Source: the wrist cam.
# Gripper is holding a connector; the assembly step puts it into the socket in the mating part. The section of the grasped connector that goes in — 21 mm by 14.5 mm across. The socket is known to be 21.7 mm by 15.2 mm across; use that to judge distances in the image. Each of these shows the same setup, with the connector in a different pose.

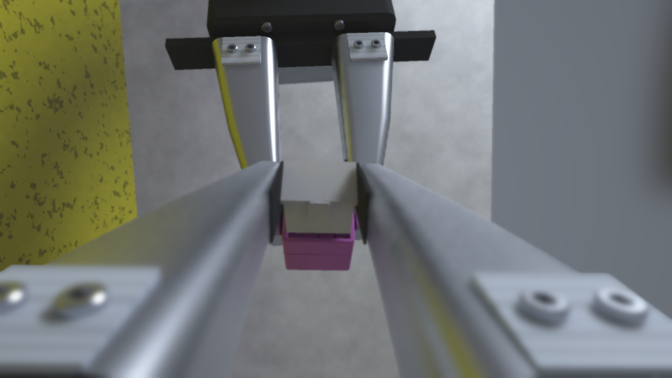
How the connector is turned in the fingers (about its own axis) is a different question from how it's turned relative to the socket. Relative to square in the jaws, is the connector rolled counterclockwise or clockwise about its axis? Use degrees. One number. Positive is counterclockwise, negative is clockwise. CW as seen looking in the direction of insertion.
0

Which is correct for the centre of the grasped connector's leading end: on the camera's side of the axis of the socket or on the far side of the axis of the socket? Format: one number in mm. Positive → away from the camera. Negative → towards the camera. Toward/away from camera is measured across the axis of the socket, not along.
0

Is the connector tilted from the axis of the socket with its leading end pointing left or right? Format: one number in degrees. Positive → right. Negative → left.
0

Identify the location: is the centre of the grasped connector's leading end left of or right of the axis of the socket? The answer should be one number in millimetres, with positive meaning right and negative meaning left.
0
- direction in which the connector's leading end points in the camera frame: [-0.04, 0.59, 0.81]

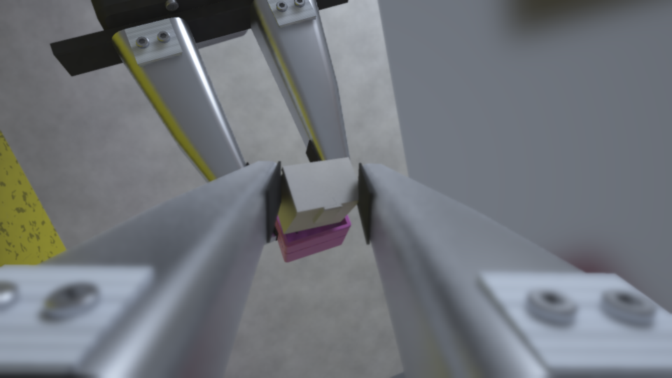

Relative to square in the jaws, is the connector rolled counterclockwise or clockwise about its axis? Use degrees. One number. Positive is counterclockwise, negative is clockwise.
20

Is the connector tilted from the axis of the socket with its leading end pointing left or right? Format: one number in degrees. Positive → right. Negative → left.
-12

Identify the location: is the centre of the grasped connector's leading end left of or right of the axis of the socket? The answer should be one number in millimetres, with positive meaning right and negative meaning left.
-2
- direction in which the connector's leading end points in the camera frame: [-0.33, 0.45, 0.83]

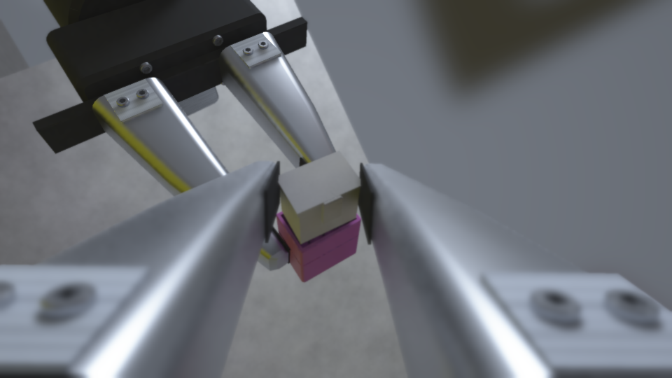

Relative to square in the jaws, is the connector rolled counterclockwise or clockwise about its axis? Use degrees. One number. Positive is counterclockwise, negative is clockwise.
29

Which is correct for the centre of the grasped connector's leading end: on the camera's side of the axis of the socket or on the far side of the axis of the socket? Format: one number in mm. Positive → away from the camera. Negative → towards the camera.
0

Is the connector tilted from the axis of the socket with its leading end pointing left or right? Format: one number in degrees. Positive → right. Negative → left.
-1

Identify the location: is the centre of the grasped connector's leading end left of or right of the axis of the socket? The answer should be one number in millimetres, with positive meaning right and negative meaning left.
0
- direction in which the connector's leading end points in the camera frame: [-0.04, 0.59, 0.81]

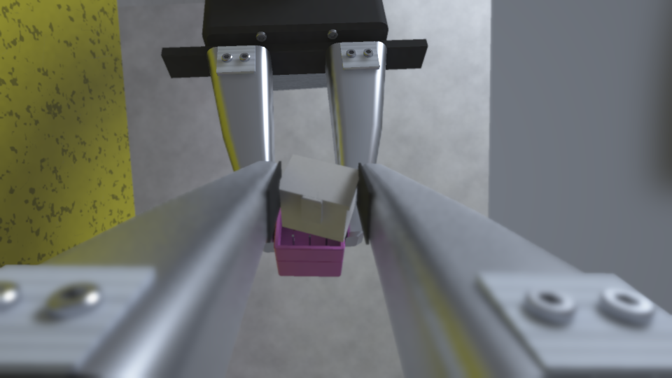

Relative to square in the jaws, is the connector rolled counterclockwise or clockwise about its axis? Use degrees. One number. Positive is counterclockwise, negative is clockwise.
-16

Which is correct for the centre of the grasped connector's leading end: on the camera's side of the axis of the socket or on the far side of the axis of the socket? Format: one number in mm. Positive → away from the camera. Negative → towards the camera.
-1

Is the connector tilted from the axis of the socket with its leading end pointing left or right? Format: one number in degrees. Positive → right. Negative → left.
0

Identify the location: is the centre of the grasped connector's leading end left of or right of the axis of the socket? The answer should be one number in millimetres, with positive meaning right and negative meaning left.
3
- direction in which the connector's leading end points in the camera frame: [-0.04, 0.66, 0.75]

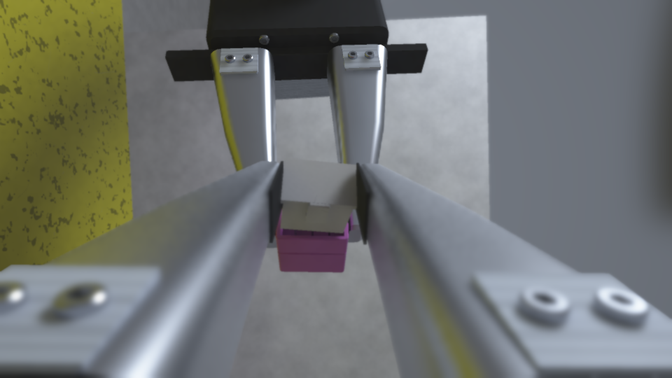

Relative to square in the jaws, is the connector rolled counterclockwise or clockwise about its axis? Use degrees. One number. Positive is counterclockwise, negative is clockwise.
0

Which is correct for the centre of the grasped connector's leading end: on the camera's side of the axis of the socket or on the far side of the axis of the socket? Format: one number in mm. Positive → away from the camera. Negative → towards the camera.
0

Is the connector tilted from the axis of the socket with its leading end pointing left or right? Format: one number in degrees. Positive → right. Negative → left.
-6

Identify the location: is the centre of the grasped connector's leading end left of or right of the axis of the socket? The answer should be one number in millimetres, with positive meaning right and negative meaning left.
0
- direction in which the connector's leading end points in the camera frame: [-0.16, 0.52, 0.84]
